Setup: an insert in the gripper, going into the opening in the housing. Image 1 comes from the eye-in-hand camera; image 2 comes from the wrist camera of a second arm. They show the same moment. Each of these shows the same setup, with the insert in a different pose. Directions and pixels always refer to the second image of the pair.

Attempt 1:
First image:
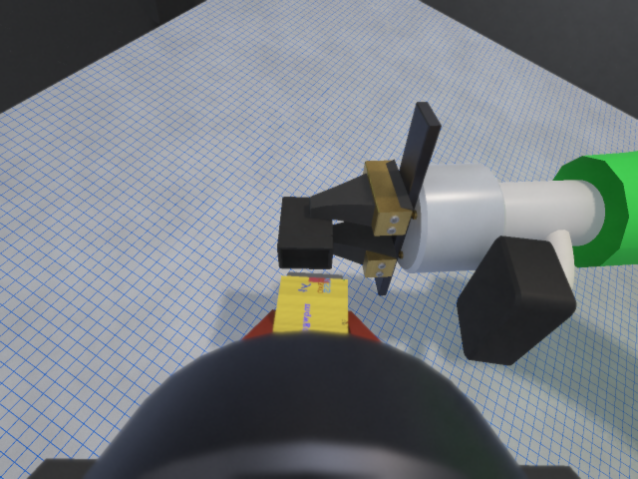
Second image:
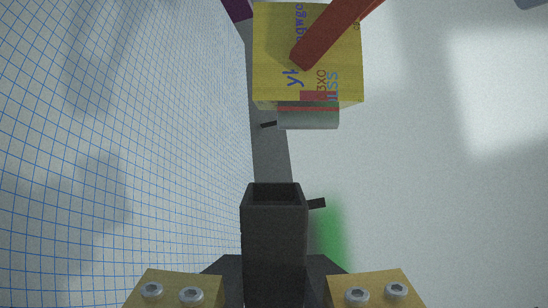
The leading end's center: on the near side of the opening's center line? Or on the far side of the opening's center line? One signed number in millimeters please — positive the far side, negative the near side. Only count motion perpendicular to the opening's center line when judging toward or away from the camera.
-4.8
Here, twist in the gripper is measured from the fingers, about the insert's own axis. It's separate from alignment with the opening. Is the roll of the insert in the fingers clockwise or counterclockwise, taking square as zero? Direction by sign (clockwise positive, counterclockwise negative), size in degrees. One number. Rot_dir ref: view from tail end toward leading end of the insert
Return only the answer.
0

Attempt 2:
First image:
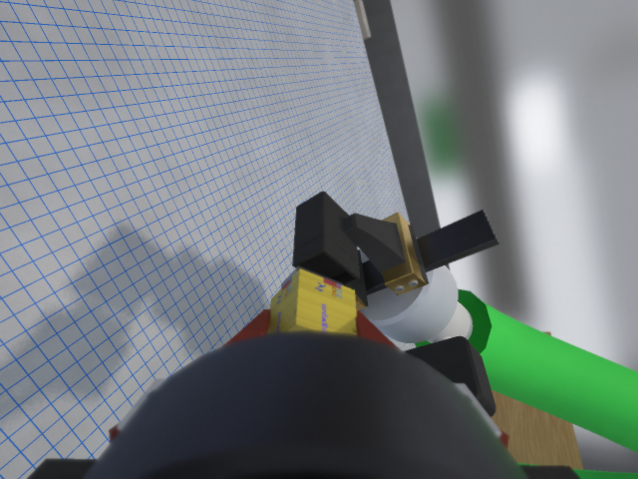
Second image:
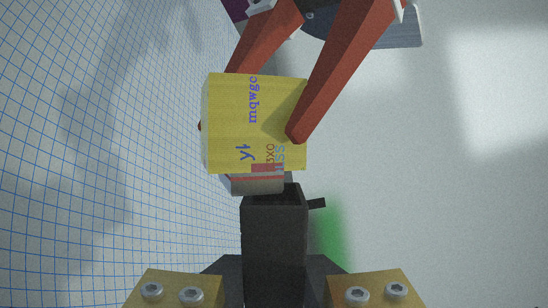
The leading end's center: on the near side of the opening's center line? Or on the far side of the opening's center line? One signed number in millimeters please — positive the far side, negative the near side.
+0.6
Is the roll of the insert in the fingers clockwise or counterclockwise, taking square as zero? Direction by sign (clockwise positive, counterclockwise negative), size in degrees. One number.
+31

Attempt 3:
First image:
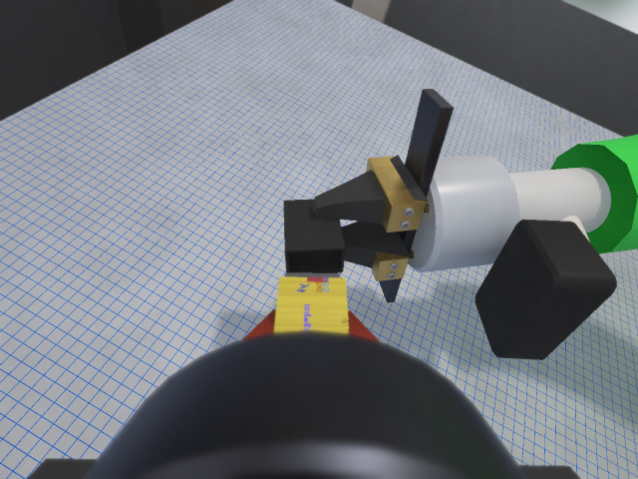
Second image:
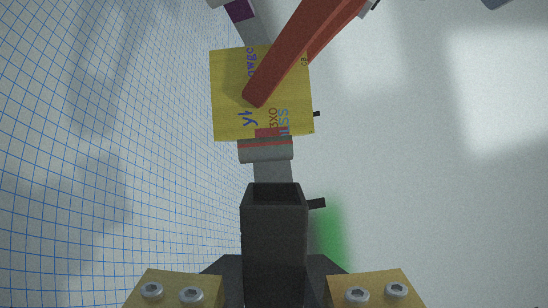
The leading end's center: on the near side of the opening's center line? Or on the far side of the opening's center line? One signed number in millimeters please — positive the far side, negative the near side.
+2.2
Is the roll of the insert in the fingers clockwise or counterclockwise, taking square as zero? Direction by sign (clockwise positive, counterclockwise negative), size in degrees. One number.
0
